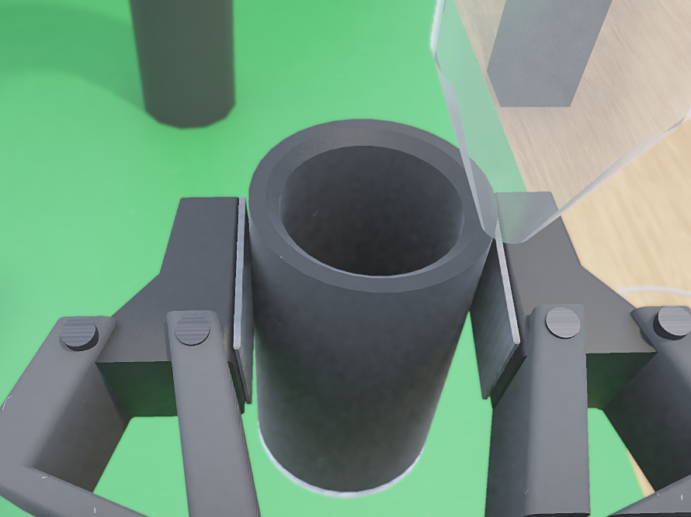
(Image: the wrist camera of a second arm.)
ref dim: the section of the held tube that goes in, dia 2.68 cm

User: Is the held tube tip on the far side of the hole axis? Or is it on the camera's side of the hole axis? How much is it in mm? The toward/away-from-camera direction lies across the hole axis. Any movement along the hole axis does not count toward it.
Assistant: Camera's side, 10.9 mm
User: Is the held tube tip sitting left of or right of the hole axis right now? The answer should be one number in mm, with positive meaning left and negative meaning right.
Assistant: -18.4
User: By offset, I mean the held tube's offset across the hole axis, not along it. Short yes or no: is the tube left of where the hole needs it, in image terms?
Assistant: No
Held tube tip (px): [507, 223]
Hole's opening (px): [372, 195]
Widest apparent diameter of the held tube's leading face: 55 px
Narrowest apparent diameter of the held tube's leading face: 37 px
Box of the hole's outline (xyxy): [279, 136, 466, 266]
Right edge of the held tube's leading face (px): [534, 229]
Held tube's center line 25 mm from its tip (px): [567, 47]
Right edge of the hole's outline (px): [466, 215]
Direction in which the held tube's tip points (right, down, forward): [-0.04, 0.65, 0.76]
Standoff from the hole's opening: 10.3 mm
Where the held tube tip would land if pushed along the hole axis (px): [489, 277]
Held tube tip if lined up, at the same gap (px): [380, 141]
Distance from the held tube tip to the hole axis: 21.4 mm
